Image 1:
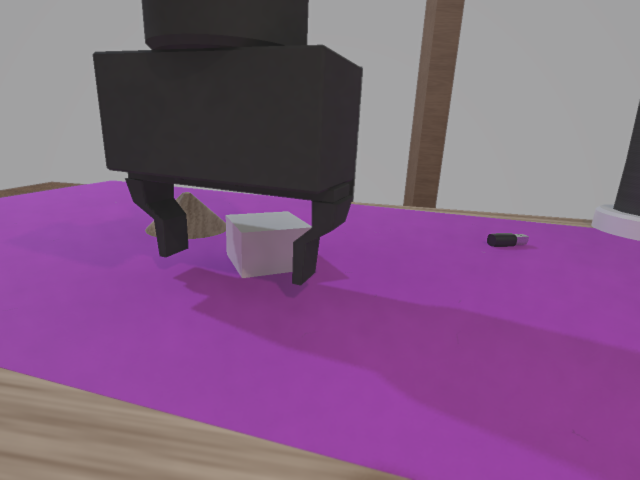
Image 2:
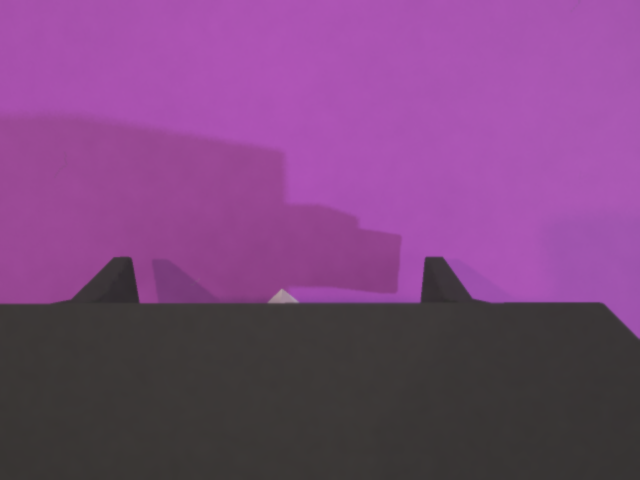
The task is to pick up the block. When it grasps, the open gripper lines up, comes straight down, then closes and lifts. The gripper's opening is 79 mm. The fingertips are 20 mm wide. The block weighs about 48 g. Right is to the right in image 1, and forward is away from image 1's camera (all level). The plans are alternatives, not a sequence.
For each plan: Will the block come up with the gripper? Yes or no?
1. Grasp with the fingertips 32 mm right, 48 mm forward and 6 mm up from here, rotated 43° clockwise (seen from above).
Yes
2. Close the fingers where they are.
No
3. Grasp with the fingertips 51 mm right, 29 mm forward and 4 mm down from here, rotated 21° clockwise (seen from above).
No
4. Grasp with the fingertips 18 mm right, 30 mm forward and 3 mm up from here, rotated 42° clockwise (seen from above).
Yes
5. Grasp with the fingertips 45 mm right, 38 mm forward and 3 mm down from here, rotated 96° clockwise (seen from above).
No
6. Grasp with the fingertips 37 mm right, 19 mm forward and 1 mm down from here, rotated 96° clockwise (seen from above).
No
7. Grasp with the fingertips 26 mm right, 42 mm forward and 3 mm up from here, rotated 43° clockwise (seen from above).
Yes
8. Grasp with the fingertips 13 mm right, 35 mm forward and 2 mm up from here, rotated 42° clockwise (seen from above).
Yes
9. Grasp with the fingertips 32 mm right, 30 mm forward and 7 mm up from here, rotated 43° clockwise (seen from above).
Yes
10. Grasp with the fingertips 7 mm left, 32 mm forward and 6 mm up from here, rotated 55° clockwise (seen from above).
Yes
